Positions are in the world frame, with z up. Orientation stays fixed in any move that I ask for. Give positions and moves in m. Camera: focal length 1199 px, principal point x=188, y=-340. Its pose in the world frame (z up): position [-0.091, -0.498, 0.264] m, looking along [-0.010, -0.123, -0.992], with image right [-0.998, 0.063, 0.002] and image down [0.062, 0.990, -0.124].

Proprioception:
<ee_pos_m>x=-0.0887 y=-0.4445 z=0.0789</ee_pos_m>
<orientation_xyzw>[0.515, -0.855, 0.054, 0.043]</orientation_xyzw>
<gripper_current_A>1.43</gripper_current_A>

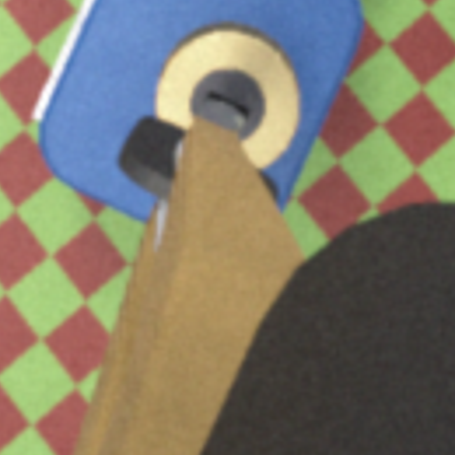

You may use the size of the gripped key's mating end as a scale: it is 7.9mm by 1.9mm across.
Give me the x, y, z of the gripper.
x=-0.0887 y=-0.4445 z=0.0789
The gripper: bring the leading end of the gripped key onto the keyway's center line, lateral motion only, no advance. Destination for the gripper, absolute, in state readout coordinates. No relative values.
x=-0.0887 y=-0.4444 z=0.0789
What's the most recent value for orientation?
[0.515, -0.855, 0.054, 0.043]
